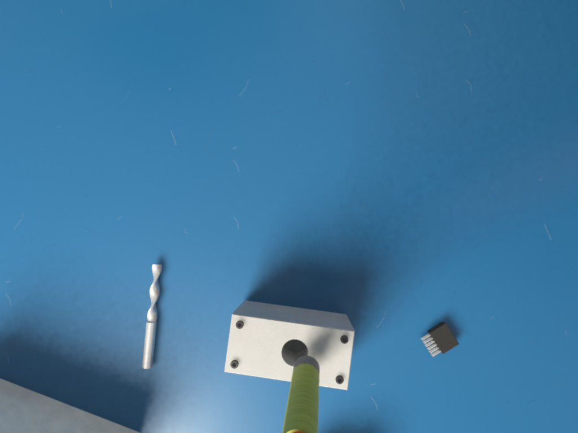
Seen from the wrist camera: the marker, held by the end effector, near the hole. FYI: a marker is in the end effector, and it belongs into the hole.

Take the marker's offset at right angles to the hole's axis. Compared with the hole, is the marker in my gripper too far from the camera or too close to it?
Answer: It's too far from the camera.
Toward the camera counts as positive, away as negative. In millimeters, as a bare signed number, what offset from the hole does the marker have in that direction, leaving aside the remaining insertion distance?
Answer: -5.5
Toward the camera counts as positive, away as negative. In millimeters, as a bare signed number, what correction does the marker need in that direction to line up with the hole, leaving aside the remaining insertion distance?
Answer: 5.5
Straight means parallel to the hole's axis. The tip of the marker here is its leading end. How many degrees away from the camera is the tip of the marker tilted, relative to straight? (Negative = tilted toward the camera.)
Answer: -8°
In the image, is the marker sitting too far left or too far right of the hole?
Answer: Right
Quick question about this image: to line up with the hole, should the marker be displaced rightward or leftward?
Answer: It should be displaced leftward.
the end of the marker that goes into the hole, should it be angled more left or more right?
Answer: left
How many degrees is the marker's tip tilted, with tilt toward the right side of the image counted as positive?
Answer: 3°
